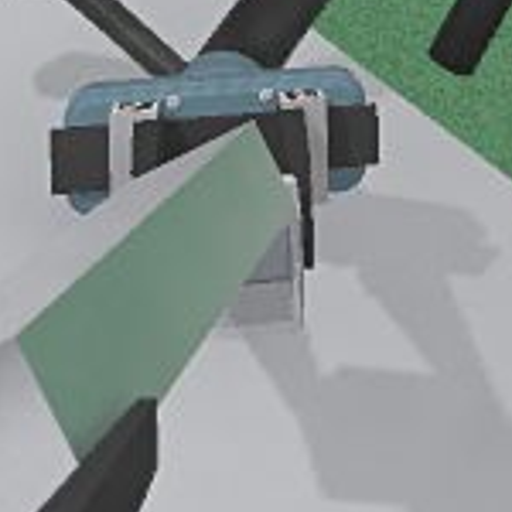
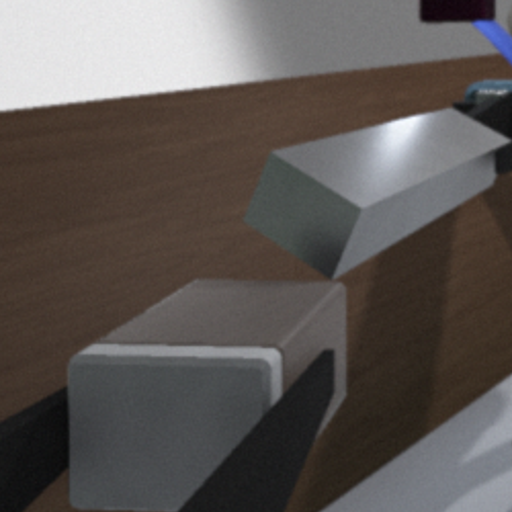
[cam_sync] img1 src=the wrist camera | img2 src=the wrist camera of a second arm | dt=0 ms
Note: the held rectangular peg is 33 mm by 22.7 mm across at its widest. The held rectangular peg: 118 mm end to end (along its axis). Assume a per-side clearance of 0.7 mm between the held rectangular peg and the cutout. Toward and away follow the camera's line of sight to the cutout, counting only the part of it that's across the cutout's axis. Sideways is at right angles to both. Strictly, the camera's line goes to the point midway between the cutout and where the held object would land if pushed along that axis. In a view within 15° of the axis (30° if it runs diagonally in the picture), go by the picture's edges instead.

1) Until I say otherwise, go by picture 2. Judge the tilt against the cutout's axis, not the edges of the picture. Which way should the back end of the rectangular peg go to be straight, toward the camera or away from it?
Away from the camera, by 11°.
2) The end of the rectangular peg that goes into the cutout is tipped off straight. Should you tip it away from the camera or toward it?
toward
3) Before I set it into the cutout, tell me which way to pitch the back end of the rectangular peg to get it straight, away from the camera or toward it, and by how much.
Away from the camera by 11°
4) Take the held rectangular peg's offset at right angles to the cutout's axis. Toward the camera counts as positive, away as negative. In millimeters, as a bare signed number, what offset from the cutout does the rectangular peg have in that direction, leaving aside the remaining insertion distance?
18
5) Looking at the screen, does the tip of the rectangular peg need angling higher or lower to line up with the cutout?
Lower
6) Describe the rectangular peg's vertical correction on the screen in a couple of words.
Move it down
